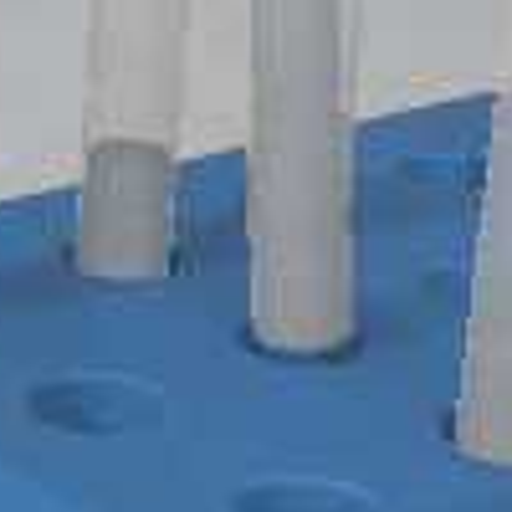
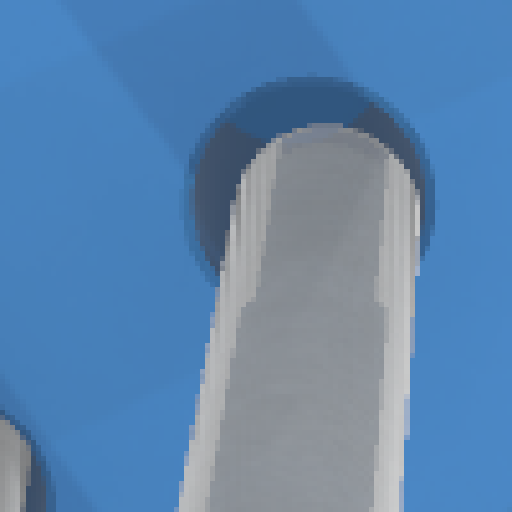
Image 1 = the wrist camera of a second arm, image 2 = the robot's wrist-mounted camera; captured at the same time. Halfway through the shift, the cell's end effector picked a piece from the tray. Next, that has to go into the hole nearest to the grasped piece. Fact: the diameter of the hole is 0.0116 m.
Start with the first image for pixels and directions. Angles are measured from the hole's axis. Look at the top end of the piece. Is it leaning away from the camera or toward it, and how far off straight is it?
Away from the camera, 2.7 degrees
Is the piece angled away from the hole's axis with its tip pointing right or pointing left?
right
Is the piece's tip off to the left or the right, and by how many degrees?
The right, 6.9°
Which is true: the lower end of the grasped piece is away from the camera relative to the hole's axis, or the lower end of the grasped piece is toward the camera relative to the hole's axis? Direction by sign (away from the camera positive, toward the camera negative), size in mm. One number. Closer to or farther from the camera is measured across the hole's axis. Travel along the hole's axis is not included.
-0.9
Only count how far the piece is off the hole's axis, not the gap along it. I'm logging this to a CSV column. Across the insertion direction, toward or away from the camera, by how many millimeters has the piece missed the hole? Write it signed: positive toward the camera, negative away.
0.9
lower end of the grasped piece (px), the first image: (303, 335)
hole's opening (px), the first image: (302, 338)
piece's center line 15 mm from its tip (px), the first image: (299, 174)
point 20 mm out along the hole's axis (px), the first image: (324, 128)
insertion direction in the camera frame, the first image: [-0.10, 0.95, 0.29]
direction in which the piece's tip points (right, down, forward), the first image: [0.02, 0.97, 0.25]
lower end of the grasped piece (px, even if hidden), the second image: (327, 209)
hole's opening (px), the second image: (309, 204)
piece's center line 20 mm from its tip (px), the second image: (309, 353)
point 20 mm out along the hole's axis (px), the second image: (319, 298)
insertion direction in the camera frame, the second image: [0.00, -0.40, 0.91]
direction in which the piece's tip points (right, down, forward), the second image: [0.07, -0.50, 0.86]
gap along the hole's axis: 0.7 mm
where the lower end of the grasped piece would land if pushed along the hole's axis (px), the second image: (326, 206)
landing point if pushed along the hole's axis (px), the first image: (302, 342)
